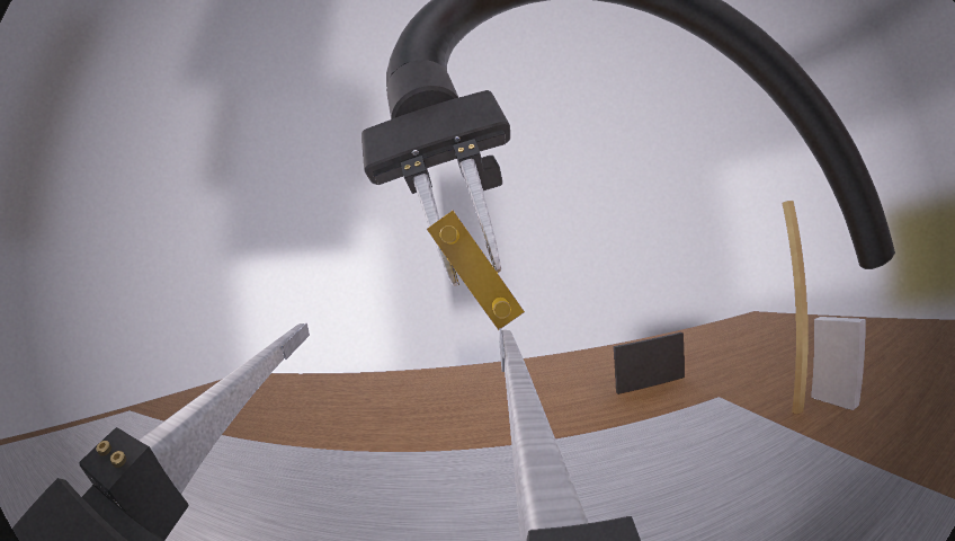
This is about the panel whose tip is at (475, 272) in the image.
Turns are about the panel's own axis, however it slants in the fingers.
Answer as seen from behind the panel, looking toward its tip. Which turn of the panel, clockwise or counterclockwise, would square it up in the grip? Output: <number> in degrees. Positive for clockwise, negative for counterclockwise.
-18
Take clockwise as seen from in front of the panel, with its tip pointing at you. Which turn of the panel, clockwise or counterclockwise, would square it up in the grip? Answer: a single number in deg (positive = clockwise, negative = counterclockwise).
+18
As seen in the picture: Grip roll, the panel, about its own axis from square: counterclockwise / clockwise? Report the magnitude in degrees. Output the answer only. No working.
18° counterclockwise
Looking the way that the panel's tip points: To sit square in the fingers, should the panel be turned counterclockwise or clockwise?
counterclockwise
